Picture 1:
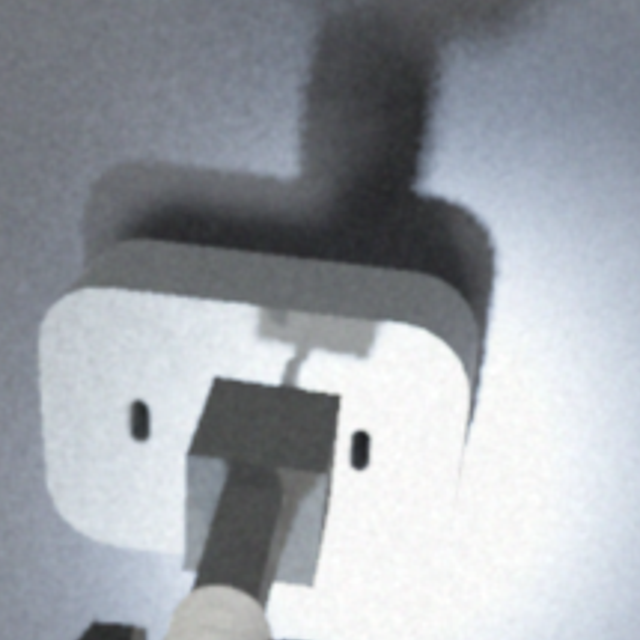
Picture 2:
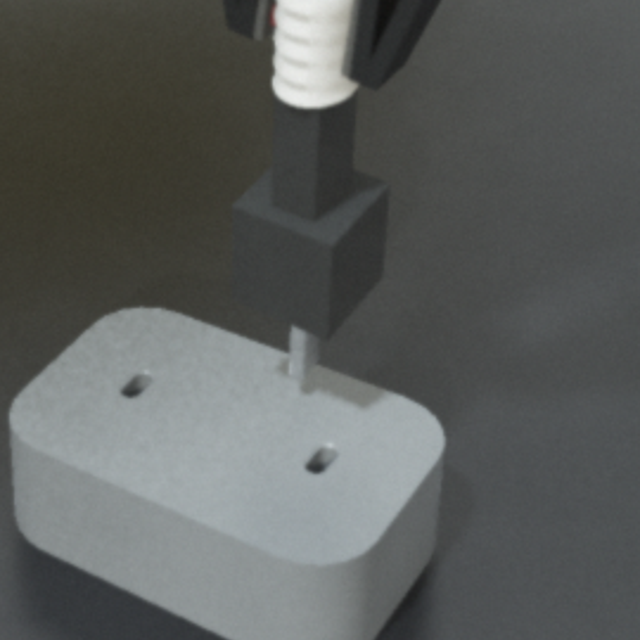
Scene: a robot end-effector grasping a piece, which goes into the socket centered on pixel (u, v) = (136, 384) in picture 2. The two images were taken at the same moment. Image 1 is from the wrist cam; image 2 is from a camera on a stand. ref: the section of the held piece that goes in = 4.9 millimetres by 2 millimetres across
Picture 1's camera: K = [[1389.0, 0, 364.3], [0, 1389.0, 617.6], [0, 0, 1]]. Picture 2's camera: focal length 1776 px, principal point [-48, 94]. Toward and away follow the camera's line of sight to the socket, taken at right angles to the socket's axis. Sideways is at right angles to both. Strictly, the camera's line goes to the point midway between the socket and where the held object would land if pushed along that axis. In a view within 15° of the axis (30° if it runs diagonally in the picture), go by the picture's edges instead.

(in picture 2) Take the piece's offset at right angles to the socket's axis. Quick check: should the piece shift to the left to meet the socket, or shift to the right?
It should shift to the left.
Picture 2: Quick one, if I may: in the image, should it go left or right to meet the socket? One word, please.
left
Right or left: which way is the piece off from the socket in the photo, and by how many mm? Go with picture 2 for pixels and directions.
Right, 20.3 mm
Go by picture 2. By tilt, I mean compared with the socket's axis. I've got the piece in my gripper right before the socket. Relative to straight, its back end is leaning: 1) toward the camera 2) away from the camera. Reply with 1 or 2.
1
